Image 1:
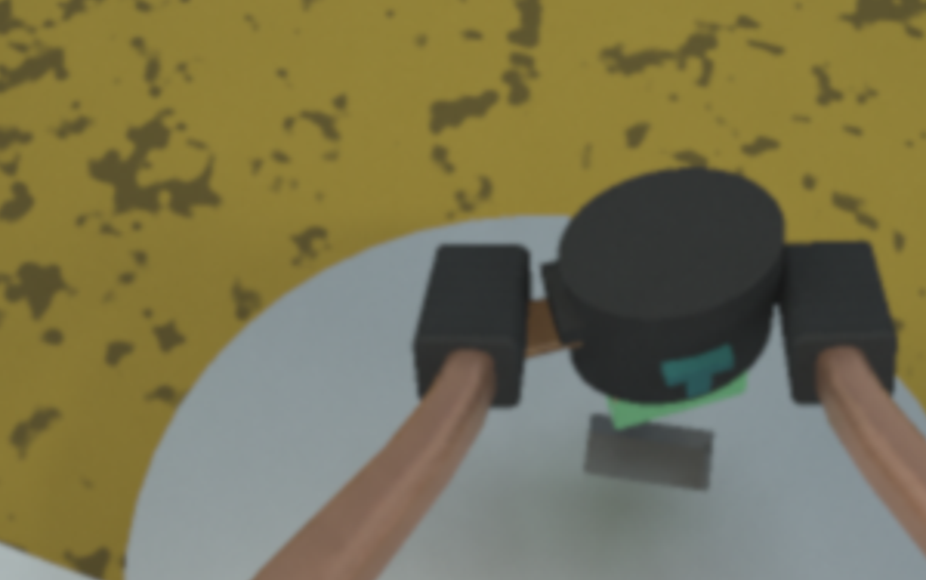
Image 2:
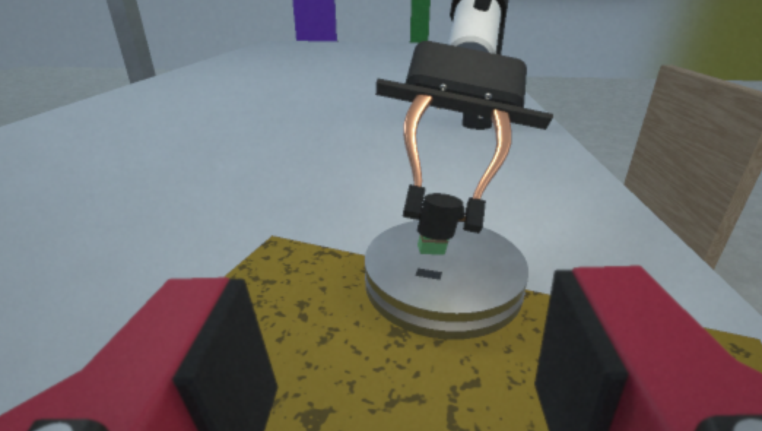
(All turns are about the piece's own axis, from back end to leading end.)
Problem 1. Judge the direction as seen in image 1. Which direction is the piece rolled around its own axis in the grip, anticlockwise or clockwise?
Anticlockwise
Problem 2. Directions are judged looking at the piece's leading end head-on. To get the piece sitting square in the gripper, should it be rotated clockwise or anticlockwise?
Anticlockwise
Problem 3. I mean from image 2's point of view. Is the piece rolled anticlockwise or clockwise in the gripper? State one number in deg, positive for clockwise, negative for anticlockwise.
-16.5
